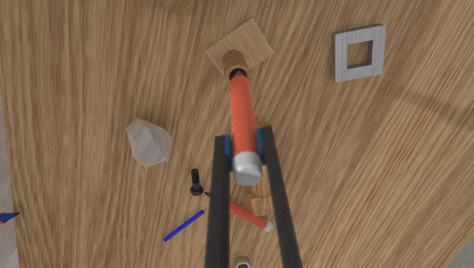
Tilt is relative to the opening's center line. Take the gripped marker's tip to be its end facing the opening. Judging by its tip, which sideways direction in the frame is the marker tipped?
Right
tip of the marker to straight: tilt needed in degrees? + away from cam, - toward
+6°
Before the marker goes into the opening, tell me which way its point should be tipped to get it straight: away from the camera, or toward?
Away
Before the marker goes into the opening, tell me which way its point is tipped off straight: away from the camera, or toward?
Toward
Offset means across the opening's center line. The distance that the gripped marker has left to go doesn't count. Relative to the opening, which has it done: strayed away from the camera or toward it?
toward
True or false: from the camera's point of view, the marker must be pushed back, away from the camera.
True
